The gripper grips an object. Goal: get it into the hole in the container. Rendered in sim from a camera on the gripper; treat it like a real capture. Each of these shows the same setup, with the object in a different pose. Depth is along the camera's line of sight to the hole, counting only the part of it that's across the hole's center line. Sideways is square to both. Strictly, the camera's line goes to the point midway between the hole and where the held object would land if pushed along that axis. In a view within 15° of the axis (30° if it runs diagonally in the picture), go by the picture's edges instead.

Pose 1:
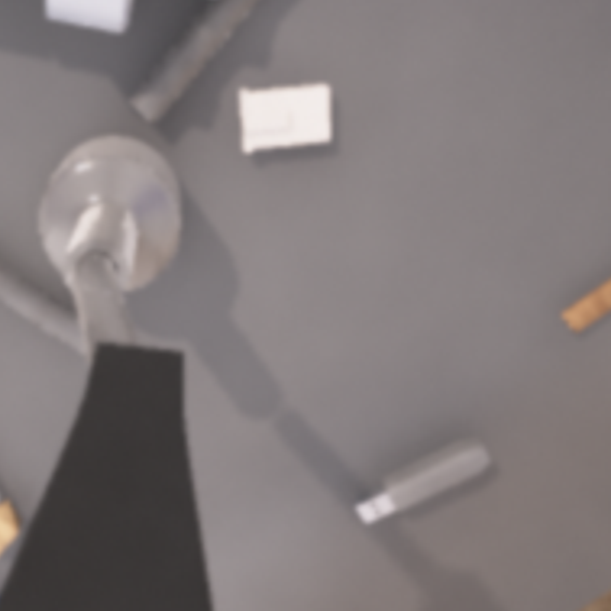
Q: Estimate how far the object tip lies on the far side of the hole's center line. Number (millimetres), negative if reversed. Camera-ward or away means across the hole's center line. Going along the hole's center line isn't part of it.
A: -3.9
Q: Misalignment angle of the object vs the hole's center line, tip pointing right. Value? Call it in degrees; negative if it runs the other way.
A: -11
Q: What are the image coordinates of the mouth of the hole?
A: (96, 271)
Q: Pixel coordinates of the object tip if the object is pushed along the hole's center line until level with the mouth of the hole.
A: (97, 256)

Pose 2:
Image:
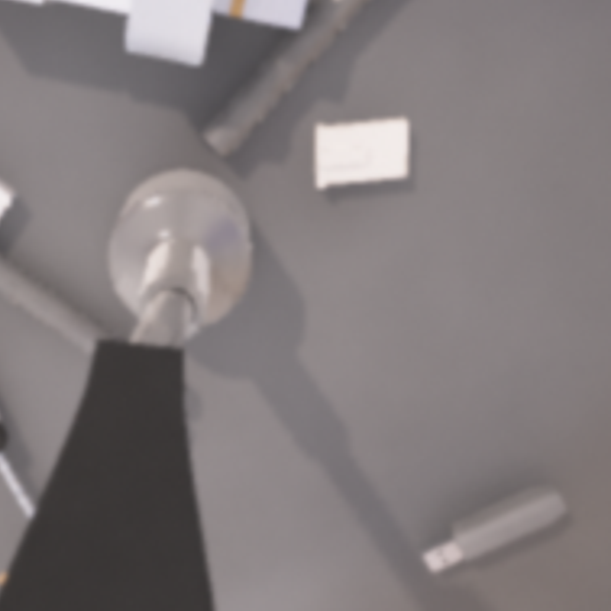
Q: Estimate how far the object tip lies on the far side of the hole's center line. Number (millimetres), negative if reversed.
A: 0.1
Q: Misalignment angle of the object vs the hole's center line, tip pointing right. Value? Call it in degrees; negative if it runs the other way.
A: 5
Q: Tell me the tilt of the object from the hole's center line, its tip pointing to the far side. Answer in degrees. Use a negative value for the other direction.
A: 4
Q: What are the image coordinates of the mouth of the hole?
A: (172, 308)
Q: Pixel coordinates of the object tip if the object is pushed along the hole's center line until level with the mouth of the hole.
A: (171, 309)

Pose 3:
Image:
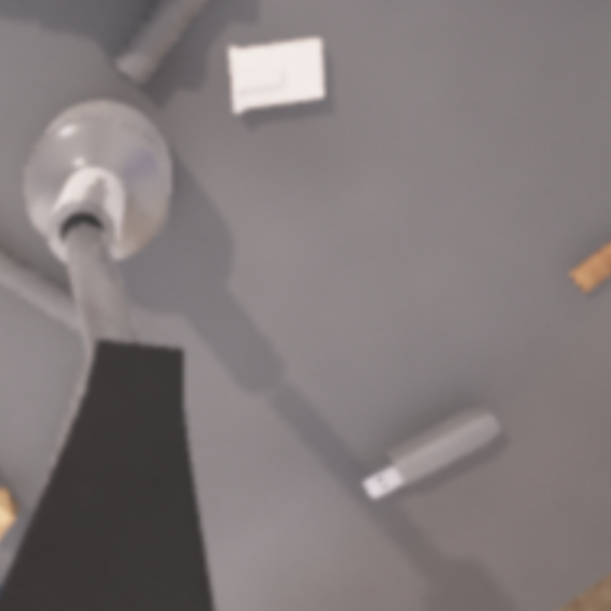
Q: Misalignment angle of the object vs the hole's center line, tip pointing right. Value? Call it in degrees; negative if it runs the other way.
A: -14
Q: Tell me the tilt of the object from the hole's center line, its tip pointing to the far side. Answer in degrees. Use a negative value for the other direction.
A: -2
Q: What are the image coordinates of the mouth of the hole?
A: (82, 234)
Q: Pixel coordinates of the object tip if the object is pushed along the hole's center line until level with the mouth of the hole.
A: (89, 234)
